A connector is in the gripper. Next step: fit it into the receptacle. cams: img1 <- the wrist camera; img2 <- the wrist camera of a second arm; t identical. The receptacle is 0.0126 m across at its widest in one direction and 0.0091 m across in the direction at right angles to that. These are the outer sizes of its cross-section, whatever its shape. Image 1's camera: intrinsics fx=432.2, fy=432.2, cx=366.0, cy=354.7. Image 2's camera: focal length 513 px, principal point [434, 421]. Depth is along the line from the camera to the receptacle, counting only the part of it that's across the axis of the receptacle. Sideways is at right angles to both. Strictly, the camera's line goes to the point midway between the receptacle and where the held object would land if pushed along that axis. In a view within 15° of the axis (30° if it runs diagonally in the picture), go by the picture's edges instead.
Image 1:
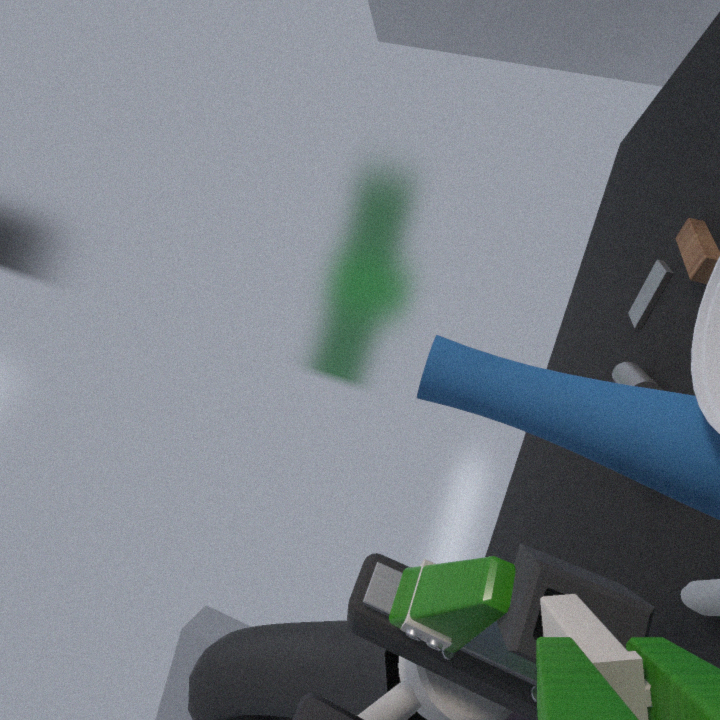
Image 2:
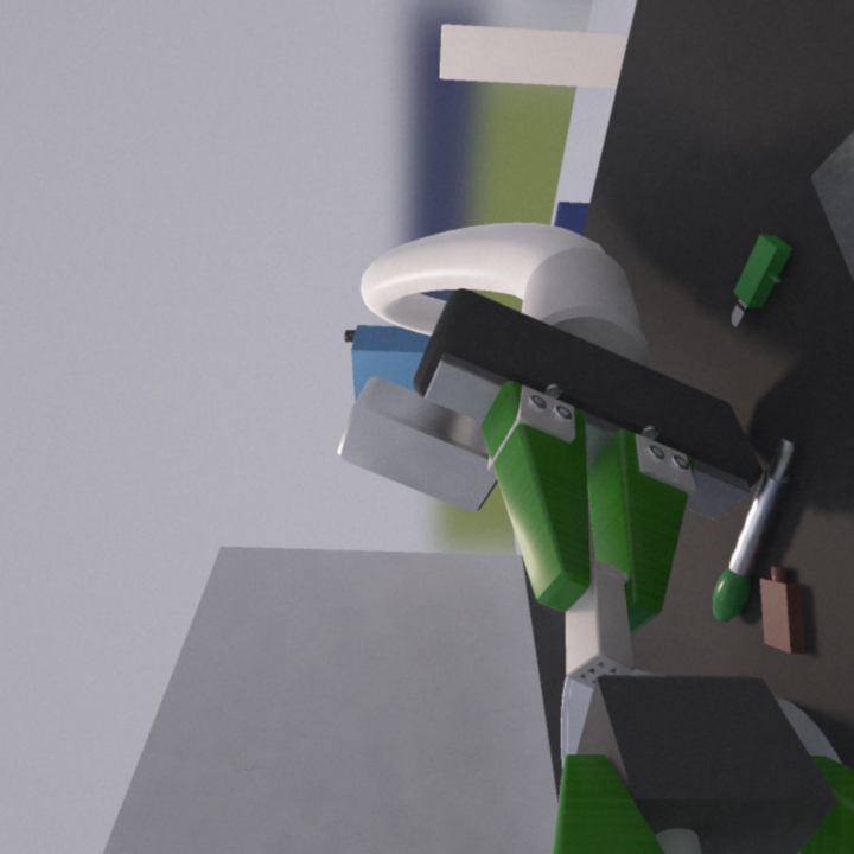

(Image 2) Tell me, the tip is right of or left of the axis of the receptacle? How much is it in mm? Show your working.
Tip at [599, 673], receptacle at [628, 710]
Gap along the axis ≈ 8.9 mm
Pushed straight in, it lands at [613, 717]
Its miss has a component of 16.8 px left
Scale that way ≈ 5.45 px/mm
Offset = 16.8 / 5.45 = 3.1 mm
So: Left, 3.1 mm

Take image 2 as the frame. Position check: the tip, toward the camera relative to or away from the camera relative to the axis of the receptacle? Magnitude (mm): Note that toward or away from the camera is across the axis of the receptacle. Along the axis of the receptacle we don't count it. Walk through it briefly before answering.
Image 2: tip at [599, 673], receptacle at [628, 710]
Image 1: tip at [560, 621], receptacle at [557, 620]
Let g be the gap along the axis, d the offset away from image 2's camera, and s the offset to the right in image 2
s ≈ -3.1 mm
In image 2 it looks 7.2 mm out along the axis: 0.86 g - 0.5 d - 0.01 s = 7.2
In image 1 it looks 0.4 mm across the axis (right is positive): 0.98 d + 0.2 s = 0.4
Solving: g = 8.9 mm, d = 1.0 mm
So: Away, 1.0 mm

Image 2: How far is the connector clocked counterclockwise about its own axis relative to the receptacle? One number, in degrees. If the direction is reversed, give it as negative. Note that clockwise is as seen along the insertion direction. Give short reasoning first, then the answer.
Across its tip, its midline runs from [581, 665] to [617, 681]
Matched to the receptacle, that would run from [578, 669] to [621, 677]
So it's rolled about 25° counterclockwise
So: +25

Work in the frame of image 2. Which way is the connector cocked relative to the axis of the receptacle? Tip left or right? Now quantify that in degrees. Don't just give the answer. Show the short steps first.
Tip at [599, 673]
20 mm back along its center line: [594, 591]
If it were straight, that would be at [575, 597]
The difference has a component of 19.6 px right
At about 4.31 px/mm, that's 19.6 / 4.31 = 4.5 mm
Its rear end leans asin(4.5 / 20) = 13° that way, so its tip points left
So: Left, 13°

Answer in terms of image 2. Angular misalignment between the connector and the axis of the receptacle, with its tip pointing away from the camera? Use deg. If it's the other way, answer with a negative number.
+3

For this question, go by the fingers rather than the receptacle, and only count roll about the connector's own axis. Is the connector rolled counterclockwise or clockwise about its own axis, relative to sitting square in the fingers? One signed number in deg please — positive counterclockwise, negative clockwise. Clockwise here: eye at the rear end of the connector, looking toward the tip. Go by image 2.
+5
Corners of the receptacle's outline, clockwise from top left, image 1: [546, 586], [584, 602], [569, 655], [531, 638]
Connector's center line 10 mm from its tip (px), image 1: [582, 650]
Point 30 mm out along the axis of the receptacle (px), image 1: [606, 685]
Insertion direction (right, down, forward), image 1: [0.14, 0.21, 0.97]
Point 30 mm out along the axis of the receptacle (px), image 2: [586, 587]
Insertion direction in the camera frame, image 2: [0.01, 0.48, -0.88]
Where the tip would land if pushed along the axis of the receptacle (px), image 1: [550, 607]

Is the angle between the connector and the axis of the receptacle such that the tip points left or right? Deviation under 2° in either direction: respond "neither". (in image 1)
Left

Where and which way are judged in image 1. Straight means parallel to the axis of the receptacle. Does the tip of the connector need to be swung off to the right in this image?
Yes.
